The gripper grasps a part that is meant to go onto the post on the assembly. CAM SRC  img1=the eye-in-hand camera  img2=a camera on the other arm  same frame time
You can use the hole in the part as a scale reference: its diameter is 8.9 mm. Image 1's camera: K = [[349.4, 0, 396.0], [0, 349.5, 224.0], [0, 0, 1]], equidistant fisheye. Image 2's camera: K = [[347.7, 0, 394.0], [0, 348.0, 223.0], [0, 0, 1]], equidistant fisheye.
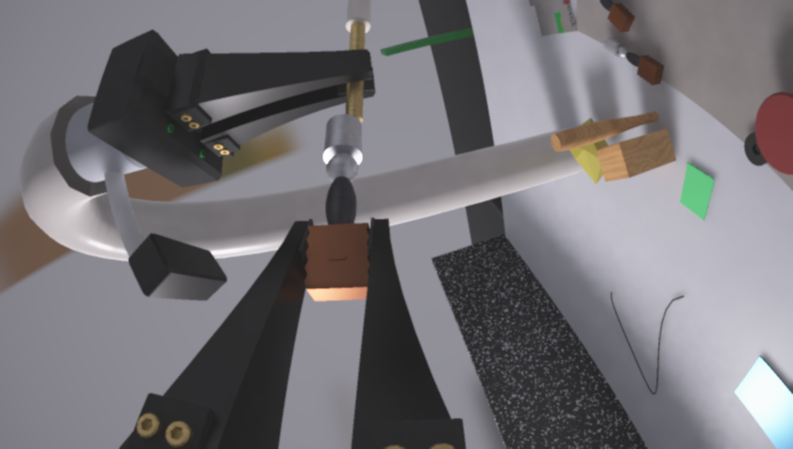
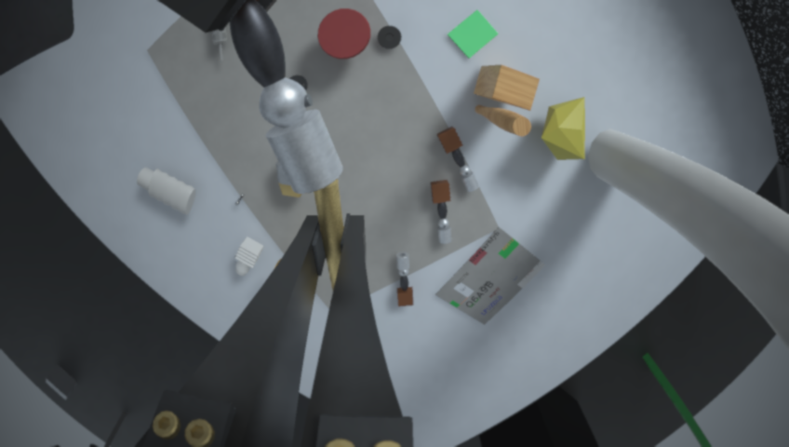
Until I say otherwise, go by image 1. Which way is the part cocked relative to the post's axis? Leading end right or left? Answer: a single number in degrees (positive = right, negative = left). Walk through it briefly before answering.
Leading end at (344, 126)
50 mm back along its center line: (340, 215)
If it were straight, that would be at (341, 228)
The difference has a component of 0.1 px left
At about 2.4 px/mm, that's 0.1 / 2.4 = 0.0 mm
Its tail end leans asin(0.0 / 50) = 0° that way
Answer: 0

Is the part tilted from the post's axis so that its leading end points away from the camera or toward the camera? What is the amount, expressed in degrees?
Away, 17°
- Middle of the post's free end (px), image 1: (353, 120)
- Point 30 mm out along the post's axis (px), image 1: (352, 177)
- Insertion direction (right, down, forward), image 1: [-0.02, -0.97, 0.23]
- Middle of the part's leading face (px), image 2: (317, 178)
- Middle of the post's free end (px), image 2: (325, 181)
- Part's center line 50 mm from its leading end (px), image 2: (251, 28)
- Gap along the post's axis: 4.0 mm
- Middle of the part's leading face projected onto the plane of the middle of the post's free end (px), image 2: (319, 188)
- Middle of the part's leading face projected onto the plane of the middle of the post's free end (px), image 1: (344, 119)
